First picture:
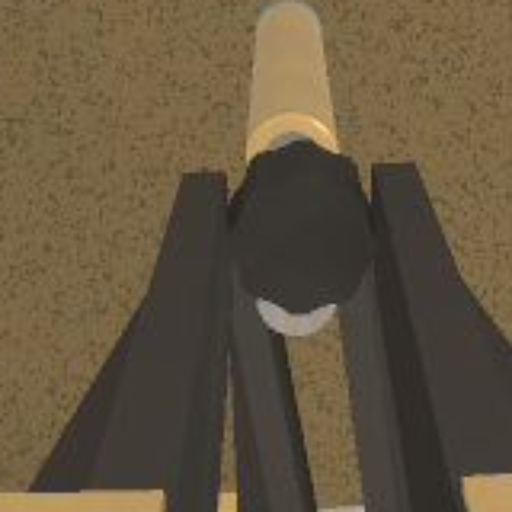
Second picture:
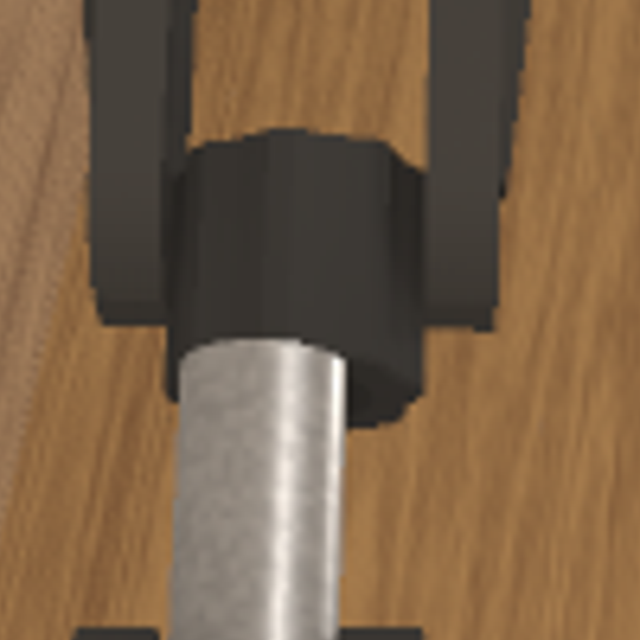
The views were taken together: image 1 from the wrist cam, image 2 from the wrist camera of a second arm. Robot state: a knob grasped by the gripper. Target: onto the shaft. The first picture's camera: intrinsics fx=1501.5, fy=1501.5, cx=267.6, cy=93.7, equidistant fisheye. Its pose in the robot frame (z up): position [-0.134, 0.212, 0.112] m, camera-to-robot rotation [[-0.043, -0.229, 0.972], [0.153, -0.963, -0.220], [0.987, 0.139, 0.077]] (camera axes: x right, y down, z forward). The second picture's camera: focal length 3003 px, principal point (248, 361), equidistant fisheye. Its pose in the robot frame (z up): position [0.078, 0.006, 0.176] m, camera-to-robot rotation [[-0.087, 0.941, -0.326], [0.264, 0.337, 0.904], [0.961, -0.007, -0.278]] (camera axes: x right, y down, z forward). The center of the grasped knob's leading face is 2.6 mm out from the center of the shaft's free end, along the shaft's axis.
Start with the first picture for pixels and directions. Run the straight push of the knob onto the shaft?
Not yet. Move the knob 0.8 mm left and 12.0 mm away from the camera. Then push it straight on.
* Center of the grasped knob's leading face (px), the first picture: (300, 205)
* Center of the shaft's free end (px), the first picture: (296, 299)
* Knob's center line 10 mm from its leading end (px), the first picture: (302, 233)
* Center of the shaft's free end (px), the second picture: (263, 368)
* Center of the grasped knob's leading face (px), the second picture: (293, 396)
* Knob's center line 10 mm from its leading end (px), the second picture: (299, 237)
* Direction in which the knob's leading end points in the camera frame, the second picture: [-0.04, 0.94, -0.34]
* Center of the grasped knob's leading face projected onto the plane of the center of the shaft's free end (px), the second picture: (292, 439)
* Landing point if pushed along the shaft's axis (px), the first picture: (300, 198)
